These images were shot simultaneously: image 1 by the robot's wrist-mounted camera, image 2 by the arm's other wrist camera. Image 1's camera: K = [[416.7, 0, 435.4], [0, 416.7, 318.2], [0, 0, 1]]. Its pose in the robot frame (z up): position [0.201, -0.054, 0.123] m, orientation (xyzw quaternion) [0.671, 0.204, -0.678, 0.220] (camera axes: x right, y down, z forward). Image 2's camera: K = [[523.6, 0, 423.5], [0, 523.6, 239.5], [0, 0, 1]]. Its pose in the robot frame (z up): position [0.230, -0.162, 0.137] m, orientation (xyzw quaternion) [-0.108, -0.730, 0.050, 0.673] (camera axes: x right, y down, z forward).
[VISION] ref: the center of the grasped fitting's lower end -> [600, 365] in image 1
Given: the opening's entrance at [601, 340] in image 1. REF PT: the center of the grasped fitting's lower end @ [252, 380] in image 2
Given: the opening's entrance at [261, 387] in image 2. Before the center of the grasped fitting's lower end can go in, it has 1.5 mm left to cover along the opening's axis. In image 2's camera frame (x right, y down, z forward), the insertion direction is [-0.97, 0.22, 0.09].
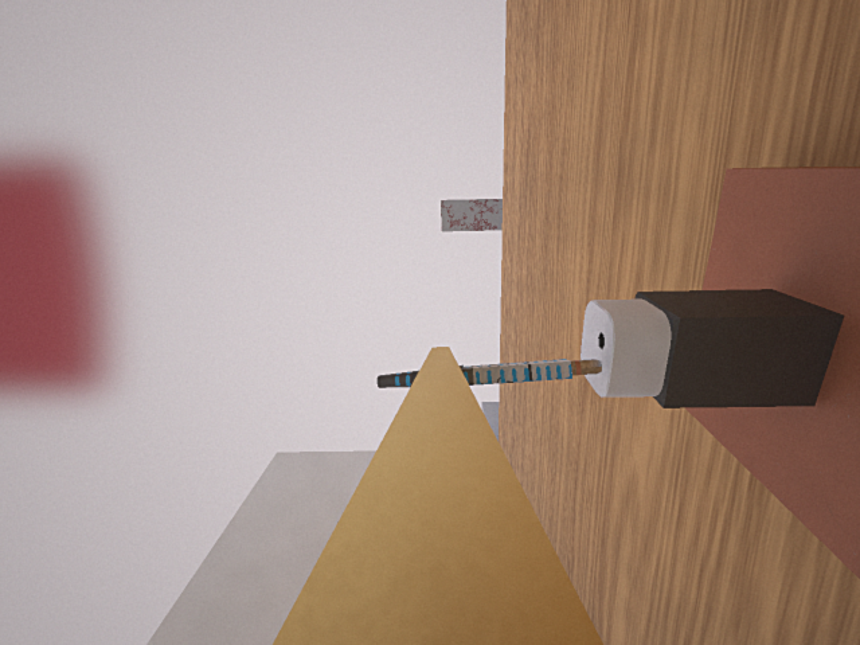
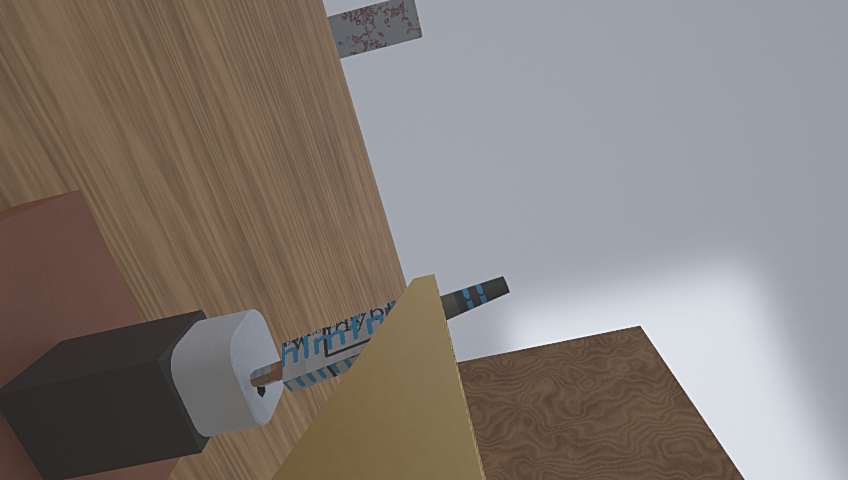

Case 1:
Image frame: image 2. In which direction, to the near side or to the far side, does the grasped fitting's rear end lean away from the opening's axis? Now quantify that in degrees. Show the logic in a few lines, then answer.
If it were straight, the grasped fitting would be seen about 65° from end-on
It's seen about 67° from end-on
Its rear end leans 67 - 65 = 2° to the far side, so its tip points to the near side
=> far side, 2 deg

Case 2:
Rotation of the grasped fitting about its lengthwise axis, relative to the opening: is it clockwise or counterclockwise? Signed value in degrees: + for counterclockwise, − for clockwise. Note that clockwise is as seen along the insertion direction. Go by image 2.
23

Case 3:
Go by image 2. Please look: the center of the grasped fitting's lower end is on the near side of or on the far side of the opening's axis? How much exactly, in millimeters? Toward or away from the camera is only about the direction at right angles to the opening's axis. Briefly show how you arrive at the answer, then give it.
Image 2: tip at [252, 380], opening at [261, 387]
Image 1: tip at [600, 365], opening at [601, 340]
Let g be the gap along the axis, d the offset away from image 2's camera, and s the offset downward in image 2
s ≈ -1.8 mm
In image 2 it looks -1.6 mm out along the axis: 0.91 g + 0.42 d = -1.6
In image 1 it looks 6.8 mm across the axis (down is positive): -0.81 d - 0.59 s = 6.8
Solving: g = 1.5 mm, d = -7.1 mm
=> near side, 7.1 mm

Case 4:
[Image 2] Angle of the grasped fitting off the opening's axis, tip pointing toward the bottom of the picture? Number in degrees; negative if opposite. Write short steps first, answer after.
Tip at [252, 380]
50 mm back along its center line: [455, 303]
If it were straight, that would be at [464, 337]
The difference has a component of 35.0 px toward the top of the picture
At about 4.49 px/mm, that's 35.0 / 4.49 = 7.8 mm
Its rear end leans asin(7.8 / 50) = 9° that way, so its tip points toward the bottom of the picture
=> 9
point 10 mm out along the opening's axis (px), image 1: [565, 341]
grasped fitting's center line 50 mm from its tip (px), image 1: [420, 378]
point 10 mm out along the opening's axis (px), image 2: [300, 379]
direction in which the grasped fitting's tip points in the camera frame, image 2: [-0.93, 0.36, 0.03]
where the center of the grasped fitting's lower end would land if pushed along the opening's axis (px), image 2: [246, 382]
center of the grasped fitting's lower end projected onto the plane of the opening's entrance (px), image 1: [606, 365]
